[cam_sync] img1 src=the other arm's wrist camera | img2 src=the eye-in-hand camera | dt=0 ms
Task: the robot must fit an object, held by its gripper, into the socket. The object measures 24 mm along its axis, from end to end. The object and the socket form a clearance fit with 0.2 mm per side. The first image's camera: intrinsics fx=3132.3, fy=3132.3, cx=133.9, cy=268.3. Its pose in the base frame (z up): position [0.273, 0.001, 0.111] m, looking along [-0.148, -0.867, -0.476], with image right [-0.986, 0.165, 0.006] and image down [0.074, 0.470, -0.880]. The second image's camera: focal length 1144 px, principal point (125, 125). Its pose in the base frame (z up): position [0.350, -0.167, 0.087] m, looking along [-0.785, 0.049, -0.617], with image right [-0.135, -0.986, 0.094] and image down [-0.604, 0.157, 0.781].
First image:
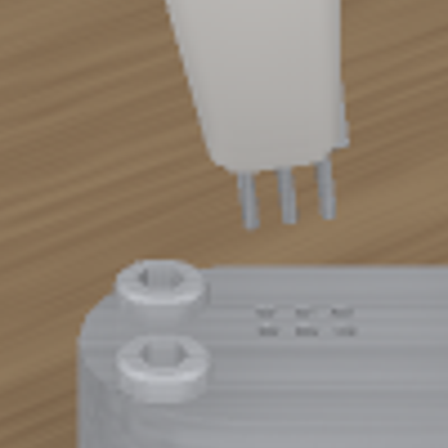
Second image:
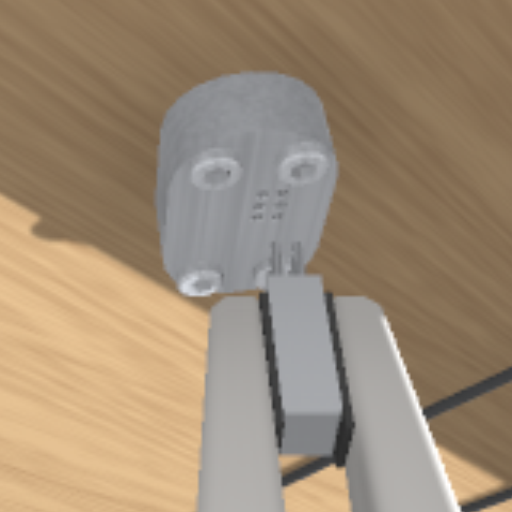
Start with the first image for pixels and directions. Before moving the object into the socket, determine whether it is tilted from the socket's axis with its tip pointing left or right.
right
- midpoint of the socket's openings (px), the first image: (304, 320)
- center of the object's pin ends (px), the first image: (289, 209)
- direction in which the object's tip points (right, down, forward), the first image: [0.14, 0.82, 0.55]
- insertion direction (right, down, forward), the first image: [-0.01, 0.88, 0.48]
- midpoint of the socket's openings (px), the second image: (270, 206)
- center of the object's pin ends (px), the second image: (283, 258)
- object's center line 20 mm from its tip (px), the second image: (304, 405)
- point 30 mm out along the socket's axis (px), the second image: (318, 438)
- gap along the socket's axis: 8 mm
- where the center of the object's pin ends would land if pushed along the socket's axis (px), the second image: (271, 200)
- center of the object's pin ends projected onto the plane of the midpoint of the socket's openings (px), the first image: (285, 320)
